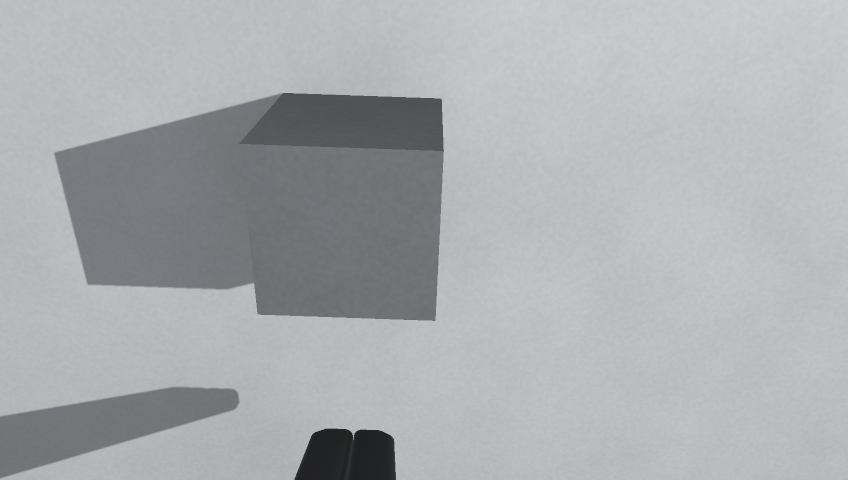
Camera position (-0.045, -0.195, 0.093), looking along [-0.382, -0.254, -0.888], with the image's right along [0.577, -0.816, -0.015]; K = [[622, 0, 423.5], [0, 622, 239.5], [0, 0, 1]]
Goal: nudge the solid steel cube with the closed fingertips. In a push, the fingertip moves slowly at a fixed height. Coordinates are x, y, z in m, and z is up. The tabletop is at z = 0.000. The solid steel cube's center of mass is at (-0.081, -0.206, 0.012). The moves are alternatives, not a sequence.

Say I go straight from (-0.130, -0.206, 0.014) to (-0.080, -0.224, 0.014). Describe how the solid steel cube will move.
It slides, and turns counterclockwise by about 20° (seen from above).

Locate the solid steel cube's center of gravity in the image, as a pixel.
(354, 200)

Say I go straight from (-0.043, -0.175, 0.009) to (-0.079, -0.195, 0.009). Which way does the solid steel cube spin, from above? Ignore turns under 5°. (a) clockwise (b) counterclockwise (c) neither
b

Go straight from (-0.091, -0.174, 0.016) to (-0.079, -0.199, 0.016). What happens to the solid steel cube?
It slides, and turns clockwise by about 25° (seen from above).

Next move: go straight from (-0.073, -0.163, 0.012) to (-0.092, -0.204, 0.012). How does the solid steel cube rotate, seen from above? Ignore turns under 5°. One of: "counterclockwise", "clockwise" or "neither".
counterclockwise

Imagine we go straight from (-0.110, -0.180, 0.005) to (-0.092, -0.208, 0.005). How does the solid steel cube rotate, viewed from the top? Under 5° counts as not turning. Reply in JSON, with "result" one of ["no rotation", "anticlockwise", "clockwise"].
{"result": "anticlockwise"}

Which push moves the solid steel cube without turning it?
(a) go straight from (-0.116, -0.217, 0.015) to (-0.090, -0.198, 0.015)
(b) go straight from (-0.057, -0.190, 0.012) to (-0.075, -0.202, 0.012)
(b)

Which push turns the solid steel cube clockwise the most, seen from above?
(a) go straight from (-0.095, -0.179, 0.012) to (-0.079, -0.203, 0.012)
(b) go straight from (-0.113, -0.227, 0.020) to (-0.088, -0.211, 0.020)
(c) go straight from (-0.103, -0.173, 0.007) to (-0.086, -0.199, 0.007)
(a)

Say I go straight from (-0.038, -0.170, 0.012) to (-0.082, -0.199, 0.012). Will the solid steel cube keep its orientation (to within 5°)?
No

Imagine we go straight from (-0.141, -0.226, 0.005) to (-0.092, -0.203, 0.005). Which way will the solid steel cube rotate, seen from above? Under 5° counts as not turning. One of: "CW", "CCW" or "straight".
CW

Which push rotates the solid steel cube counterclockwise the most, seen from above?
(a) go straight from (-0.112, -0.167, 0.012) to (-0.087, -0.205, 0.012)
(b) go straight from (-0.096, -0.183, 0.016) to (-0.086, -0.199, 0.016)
(a)
